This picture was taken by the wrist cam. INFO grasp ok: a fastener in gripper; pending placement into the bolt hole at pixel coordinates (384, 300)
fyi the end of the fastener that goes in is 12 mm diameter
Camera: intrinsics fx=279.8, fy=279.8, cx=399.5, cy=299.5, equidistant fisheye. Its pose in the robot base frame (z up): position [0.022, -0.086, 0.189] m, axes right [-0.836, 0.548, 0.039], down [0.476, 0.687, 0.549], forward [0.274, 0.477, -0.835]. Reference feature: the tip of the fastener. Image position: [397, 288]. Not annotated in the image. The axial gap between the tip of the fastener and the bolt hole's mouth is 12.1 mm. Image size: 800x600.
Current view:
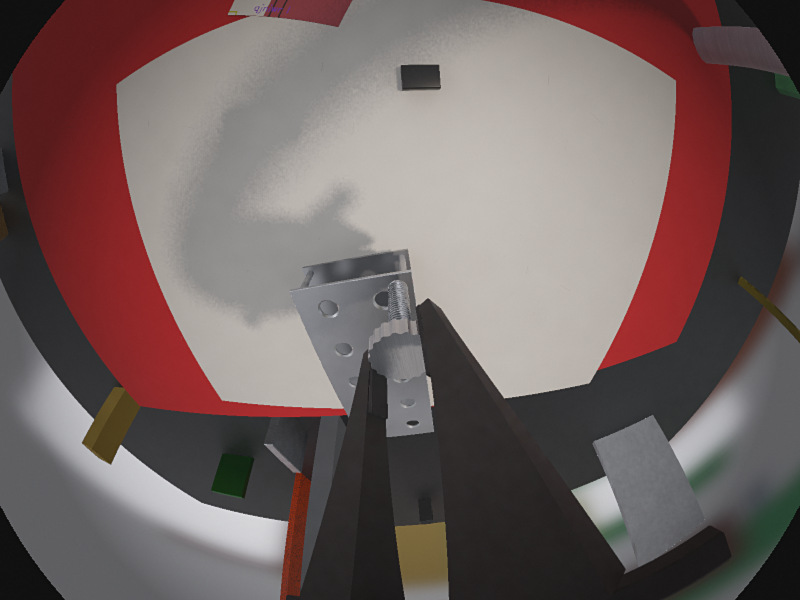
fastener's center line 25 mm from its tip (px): [399, 313]
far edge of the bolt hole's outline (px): [384, 308]
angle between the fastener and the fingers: 1°
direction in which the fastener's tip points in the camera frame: [-0.04, -0.55, 0.84]
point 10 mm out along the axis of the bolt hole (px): [384, 309]
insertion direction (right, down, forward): [-0.04, -0.55, 0.84]
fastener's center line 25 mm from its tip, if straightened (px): [399, 313]
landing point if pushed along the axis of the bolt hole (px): [397, 278]

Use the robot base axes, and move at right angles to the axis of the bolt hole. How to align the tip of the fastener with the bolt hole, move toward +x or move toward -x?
+x

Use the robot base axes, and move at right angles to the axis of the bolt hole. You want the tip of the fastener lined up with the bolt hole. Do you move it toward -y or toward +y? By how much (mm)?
+y, 9.0 mm

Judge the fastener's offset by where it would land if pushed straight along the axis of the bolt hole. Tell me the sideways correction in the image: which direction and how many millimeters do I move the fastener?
Left, 8.5 mm

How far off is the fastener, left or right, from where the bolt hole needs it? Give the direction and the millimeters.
8.5 mm right

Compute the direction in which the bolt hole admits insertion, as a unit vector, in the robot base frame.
[0.00, 0.00, -1.00]

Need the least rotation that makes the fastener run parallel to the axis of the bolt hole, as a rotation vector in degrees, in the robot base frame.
[0, 0, 0]

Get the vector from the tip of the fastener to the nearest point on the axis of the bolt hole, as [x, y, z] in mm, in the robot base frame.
[16.1, 9.0, 0.0]

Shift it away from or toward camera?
Away

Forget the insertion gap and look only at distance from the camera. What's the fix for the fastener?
Move it away from the camera.

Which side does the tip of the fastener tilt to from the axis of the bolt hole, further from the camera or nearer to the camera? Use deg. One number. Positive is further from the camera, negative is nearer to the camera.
0
